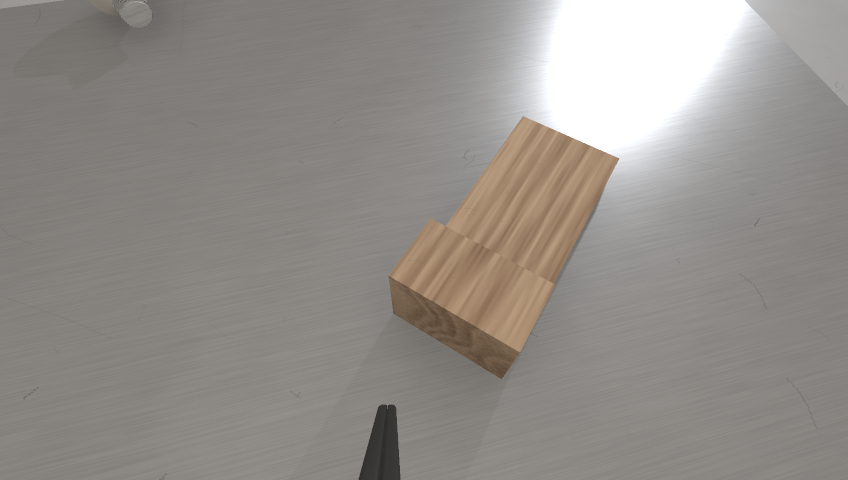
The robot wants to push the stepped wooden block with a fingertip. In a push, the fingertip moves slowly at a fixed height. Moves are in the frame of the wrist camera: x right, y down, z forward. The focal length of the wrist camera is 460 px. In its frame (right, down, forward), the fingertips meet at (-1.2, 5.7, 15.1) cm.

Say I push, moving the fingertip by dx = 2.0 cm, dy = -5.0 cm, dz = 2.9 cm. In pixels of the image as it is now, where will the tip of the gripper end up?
(445, 256)

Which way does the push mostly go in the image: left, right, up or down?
up

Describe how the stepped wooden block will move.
It slides, and turns clockwise by about 10° (seen from above).

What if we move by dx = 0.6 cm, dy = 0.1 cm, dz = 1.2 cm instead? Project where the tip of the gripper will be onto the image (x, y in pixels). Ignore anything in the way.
(406, 403)
